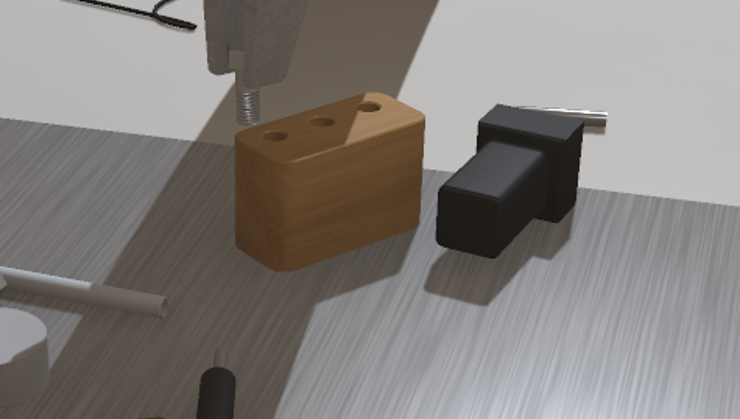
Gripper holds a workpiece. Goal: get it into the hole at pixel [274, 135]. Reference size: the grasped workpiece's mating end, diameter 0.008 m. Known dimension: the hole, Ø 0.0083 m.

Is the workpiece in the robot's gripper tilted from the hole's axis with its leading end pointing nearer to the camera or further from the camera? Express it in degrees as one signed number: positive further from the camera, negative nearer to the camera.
2
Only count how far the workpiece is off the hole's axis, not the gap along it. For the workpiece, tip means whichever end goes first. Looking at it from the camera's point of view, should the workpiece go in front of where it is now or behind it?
behind
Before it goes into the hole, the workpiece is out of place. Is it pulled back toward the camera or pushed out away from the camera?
Pulled back
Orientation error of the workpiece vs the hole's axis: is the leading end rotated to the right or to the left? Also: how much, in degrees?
0°
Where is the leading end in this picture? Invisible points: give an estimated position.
(247, 121)
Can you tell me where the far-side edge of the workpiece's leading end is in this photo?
(247, 115)
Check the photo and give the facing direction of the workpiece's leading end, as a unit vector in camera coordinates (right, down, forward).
[0.03, 0.84, 0.55]
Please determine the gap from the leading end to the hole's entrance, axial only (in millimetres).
9.2
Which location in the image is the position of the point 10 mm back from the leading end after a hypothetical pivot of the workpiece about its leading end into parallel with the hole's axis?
(247, 92)
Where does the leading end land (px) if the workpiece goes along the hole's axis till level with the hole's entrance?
(247, 146)
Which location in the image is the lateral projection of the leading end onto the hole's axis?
(274, 110)
